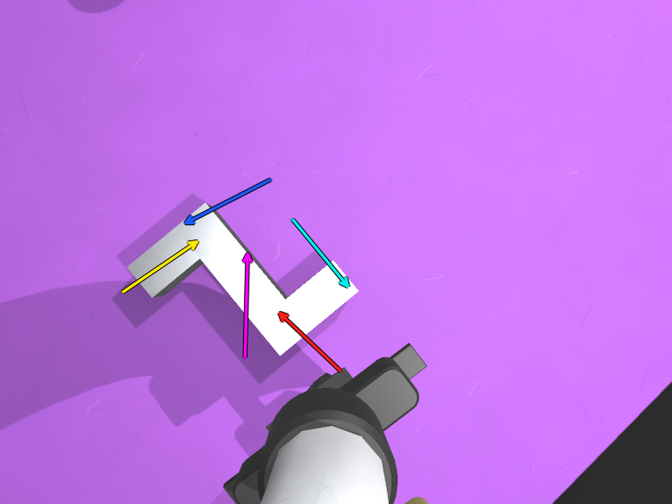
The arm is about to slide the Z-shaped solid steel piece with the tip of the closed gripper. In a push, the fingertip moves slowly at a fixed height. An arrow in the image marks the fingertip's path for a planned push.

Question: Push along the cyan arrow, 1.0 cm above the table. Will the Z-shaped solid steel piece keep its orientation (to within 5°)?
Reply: No

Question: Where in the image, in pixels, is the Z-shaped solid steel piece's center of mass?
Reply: [245, 278]
